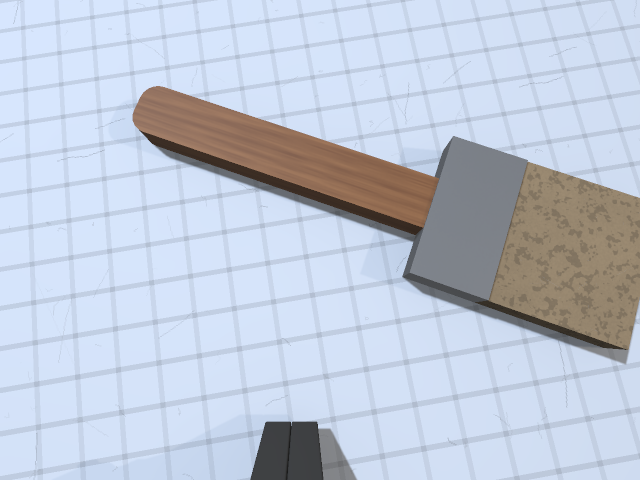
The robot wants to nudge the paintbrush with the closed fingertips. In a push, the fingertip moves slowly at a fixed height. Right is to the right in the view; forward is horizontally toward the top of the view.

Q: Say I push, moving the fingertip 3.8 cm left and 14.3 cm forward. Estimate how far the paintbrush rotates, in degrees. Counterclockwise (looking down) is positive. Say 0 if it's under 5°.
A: -22

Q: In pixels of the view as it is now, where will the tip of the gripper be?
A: (195, 31)

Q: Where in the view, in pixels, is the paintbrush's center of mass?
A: (430, 208)
